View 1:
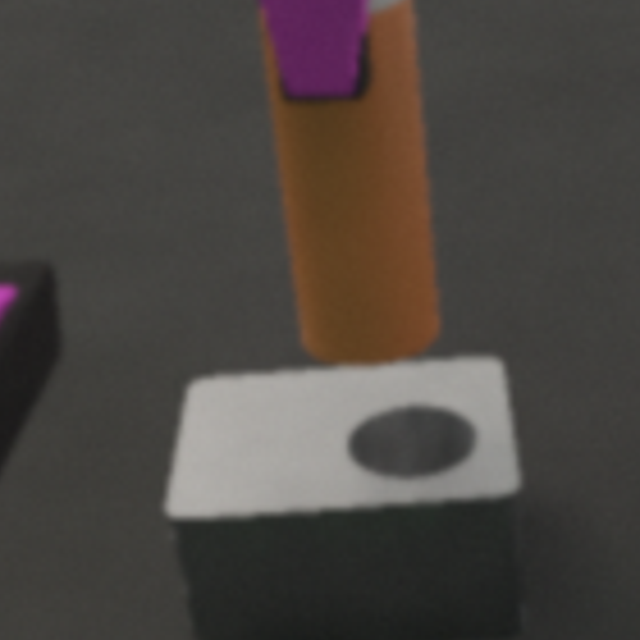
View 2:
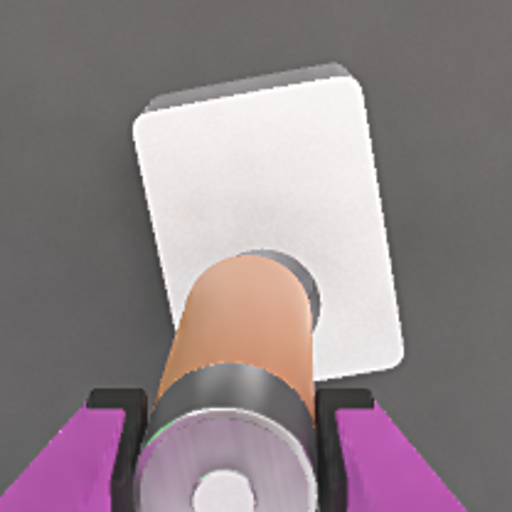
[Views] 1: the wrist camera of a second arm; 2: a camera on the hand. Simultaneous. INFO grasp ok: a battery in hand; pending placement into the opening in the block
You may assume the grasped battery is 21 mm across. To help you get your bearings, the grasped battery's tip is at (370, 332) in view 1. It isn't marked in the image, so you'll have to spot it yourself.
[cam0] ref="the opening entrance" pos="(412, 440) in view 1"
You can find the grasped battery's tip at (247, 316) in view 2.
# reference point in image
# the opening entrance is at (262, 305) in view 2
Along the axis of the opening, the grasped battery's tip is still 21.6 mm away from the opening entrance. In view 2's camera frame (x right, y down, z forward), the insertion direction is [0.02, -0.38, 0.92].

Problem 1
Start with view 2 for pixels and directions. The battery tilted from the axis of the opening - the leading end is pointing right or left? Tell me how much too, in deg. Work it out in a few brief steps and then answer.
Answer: Leading end at (247, 316)
50 mm back along its center line: (233, 429)
If it were straight, that would be at (243, 429)
The difference has a component of 10.8 px left
At about 7.9 px/mm, that's 10.8 / 7.9 = 1.4 mm
Its tail end leans asin(1.4 / 50) = 2° that way, so its leading end points right
Answer: right, 2°
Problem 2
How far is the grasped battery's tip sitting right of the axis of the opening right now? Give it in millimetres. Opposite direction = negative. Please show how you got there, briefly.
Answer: Leading end at (247, 316), opening at (262, 305)
Gap along the axis ≈ 21.6 mm
Pushed straight in, it lands at (248, 282)
Its miss has a component of 14.2 px left
Scale that way ≈ 5.45 px/mm
Offset = 14.2 / 5.45 = 2.6 mm
Answer: -2.6
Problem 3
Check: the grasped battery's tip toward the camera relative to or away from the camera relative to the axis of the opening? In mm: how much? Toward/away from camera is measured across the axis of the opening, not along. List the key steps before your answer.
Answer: View 2: leading end at (247, 316), opening at (262, 305)
View 1: leading end at (370, 332), opening at (412, 440)
Let g be the gap along the axis, d the offset away from view 2's camera, and s the offset to the right in view 2
s ≈ -2.6 mm
In view 2 it looks 1.7 mm out along the axis: 0.28 g + 0.96 d + 0.02 s = 1.7
In view 1 it looks 17.1 mm out along the axis: 0.83 g - 0.12 d + 0.54 s = 17.1
Solving: g = 21.6 mm, d = -4.5 mm
Answer: toward, 4.5 mm
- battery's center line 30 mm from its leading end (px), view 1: (351, 155)
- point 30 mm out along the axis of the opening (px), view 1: (397, 276)
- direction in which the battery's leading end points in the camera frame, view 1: [0.08, 0.86, 0.51]
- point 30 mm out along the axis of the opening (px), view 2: (263, 358)
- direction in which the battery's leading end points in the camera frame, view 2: [0.04, -0.38, 0.92]
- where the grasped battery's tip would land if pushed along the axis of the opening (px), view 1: (382, 448)
